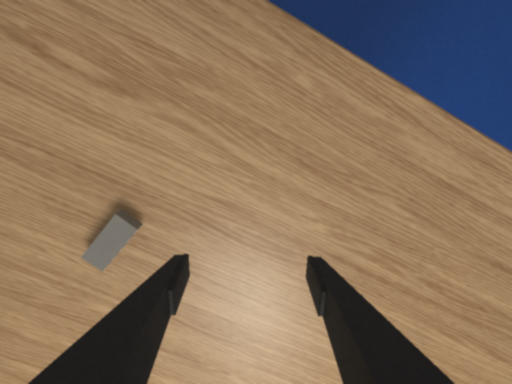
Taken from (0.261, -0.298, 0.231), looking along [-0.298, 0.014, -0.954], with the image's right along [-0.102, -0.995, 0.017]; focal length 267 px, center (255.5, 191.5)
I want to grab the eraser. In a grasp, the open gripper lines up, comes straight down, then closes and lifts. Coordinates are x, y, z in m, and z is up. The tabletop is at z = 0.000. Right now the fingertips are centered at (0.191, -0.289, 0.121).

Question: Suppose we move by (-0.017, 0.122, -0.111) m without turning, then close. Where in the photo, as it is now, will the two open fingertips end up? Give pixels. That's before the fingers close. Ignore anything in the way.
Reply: (85, 225) and (147, 226)

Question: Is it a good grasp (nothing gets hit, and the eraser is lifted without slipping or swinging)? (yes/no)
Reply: yes

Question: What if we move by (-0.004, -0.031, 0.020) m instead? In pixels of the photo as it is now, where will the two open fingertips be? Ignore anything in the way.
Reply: (255, 294) and (391, 295)

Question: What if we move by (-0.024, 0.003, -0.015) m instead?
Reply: (197, 288) and (296, 289)
